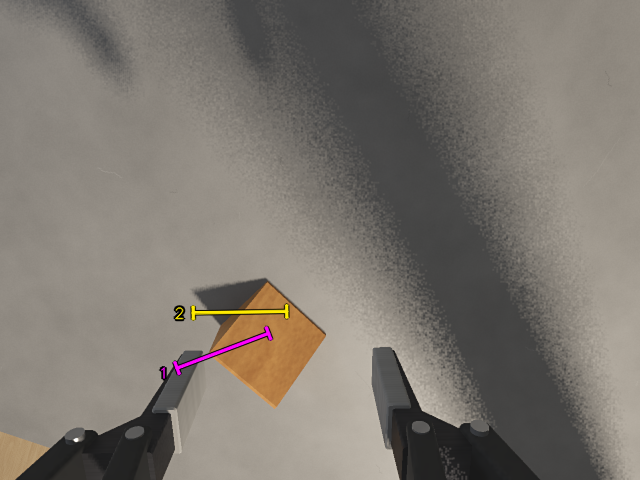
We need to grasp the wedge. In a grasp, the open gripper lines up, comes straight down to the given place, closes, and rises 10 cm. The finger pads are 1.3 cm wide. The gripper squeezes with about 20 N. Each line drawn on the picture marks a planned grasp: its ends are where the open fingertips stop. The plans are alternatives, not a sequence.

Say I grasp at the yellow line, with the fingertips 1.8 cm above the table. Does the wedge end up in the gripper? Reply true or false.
false

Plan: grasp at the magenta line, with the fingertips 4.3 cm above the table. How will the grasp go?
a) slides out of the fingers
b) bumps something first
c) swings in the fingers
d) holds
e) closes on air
e

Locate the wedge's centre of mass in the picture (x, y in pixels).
(264, 345)
